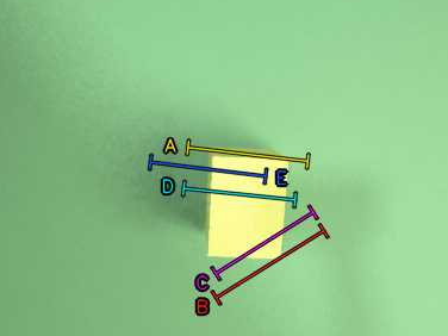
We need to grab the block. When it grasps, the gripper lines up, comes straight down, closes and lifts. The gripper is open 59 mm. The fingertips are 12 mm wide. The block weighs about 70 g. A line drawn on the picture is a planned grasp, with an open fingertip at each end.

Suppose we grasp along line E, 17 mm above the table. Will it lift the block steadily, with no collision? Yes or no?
No
